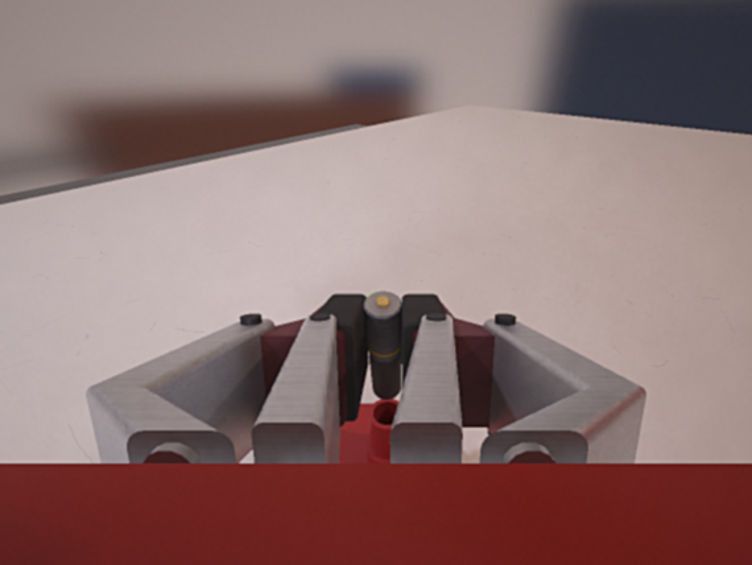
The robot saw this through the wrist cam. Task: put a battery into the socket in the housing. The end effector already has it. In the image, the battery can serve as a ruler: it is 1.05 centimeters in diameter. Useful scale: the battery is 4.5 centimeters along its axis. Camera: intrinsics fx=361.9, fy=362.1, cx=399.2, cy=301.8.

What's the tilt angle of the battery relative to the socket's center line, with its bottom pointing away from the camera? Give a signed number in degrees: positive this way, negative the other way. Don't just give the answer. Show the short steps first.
If it were straight, the battery would be seen about 41° from end-on
It's seen about 31° from end-on
Its top leans 41 - 31 = 10° closer to the camera, so its bottom points farther from the camera
Answer: 10
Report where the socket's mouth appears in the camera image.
(387, 412)
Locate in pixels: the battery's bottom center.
(386, 387)
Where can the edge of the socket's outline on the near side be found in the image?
(387, 425)
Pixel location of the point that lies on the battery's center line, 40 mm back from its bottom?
(383, 313)
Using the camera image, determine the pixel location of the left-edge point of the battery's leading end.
(372, 387)
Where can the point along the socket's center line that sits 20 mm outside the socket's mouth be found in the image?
(386, 377)
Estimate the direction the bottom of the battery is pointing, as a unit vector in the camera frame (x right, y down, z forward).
[0.00, 0.69, 0.72]
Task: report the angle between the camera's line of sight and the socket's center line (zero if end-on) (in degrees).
37 deg
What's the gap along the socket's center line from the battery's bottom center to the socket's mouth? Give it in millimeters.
14.6 mm
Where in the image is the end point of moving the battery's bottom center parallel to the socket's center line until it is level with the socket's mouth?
(387, 412)
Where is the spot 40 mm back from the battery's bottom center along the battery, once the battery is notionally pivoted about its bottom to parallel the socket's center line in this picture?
(384, 296)
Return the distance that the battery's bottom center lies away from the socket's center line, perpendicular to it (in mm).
0.0 mm
